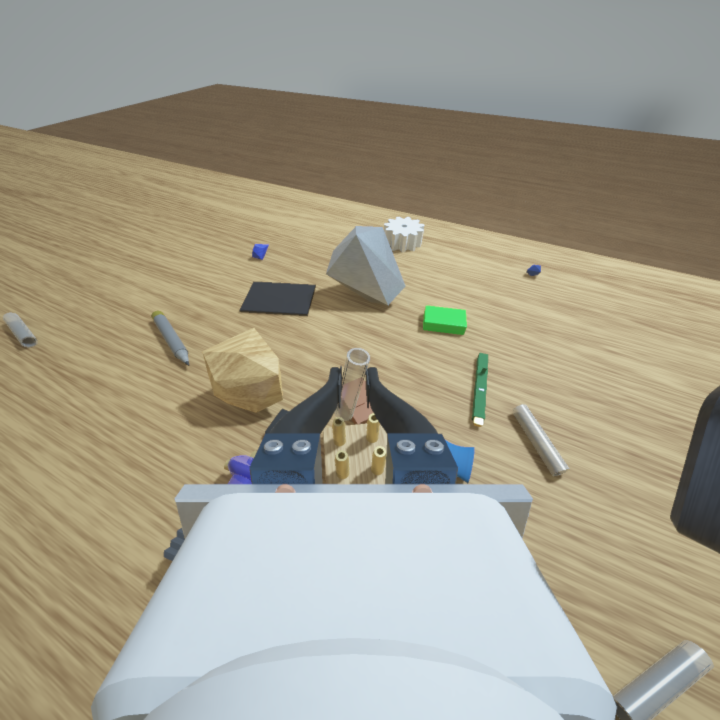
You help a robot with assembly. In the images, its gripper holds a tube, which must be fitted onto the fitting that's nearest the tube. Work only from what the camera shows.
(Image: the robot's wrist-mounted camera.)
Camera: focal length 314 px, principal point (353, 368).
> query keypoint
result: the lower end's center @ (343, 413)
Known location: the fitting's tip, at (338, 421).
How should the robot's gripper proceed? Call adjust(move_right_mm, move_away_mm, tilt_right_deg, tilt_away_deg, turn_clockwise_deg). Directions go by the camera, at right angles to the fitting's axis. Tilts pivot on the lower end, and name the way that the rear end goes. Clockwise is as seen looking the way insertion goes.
adjust(-3.9, -0.3, -9, 0, 0)
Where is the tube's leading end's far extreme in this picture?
(343, 405)
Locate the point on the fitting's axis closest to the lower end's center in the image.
(337, 413)
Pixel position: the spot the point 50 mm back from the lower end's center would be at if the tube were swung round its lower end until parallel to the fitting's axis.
(341, 362)
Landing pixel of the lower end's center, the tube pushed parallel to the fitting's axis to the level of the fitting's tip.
(344, 420)
